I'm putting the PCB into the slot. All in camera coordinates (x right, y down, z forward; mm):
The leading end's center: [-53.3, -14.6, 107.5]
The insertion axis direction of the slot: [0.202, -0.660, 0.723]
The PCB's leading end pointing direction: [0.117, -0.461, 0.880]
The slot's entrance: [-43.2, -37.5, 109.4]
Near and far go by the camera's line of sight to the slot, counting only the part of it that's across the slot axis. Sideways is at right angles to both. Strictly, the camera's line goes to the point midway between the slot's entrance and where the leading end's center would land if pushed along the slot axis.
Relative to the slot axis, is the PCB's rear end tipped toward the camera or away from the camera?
toward
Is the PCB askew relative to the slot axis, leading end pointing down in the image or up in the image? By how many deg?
down, 8°
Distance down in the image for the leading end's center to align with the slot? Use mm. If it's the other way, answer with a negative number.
-8
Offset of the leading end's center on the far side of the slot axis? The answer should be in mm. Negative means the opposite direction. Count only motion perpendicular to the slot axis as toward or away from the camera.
15
